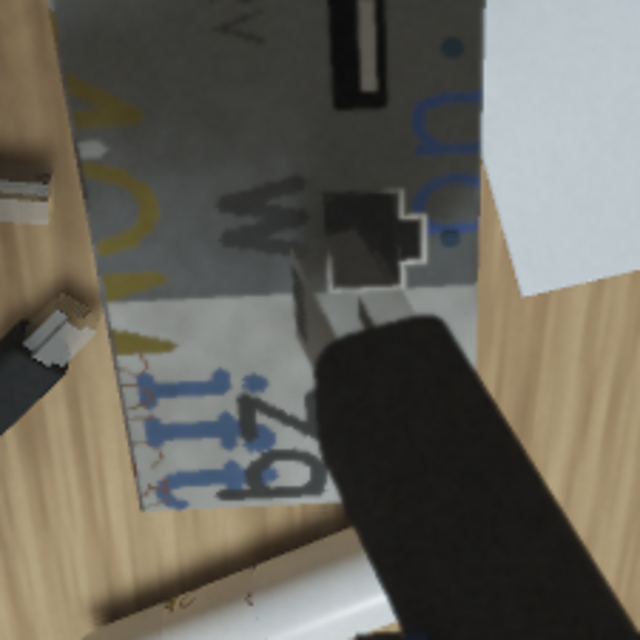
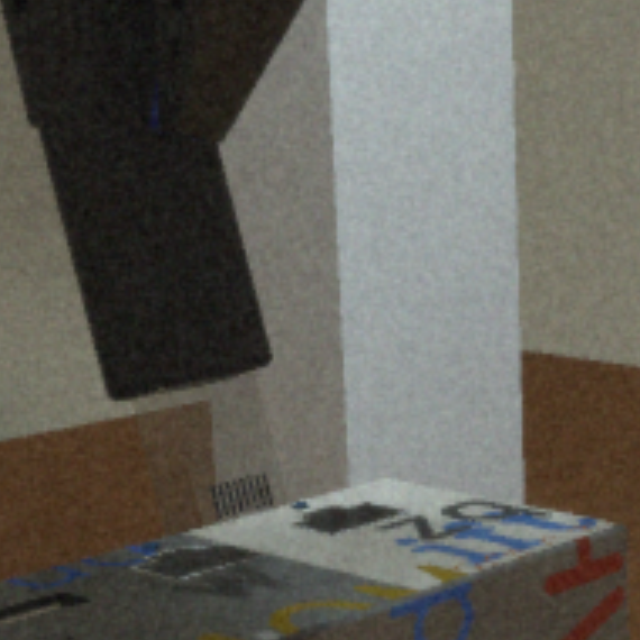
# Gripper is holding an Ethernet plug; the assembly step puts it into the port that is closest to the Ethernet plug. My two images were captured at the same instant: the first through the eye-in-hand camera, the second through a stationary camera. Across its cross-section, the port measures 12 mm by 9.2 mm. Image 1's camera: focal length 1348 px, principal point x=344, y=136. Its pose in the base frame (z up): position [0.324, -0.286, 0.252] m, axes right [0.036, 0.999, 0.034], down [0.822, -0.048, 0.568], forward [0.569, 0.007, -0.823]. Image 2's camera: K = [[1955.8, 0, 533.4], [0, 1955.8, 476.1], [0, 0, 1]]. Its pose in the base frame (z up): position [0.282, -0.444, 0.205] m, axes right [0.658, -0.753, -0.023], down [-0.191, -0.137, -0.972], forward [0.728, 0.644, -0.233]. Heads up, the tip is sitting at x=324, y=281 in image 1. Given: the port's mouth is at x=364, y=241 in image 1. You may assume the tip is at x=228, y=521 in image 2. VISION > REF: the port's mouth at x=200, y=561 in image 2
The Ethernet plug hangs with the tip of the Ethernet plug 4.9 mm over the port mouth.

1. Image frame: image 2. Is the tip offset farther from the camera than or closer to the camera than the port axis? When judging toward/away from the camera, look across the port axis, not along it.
Closer
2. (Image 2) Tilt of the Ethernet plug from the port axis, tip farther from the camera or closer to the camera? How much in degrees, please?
Closer, 15°
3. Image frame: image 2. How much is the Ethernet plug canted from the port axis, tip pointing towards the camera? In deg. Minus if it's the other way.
15
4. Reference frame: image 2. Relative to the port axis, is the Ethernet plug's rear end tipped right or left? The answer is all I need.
Left
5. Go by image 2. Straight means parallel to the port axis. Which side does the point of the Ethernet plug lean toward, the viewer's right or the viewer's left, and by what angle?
The viewer's right, 11°
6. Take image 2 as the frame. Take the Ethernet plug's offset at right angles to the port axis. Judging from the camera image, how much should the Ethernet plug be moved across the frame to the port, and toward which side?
3 mm toward the left
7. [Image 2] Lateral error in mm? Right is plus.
3 mm
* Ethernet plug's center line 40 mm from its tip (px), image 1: x=503, y=615
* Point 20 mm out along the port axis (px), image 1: x=375, y=386
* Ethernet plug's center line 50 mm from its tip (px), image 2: x=108, y=59
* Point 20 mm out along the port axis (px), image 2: x=188, y=377
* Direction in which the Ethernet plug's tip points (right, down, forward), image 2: [0.25, 0.97, 0.01]
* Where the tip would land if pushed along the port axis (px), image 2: x=230, y=566
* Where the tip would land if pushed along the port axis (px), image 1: x=323, y=249
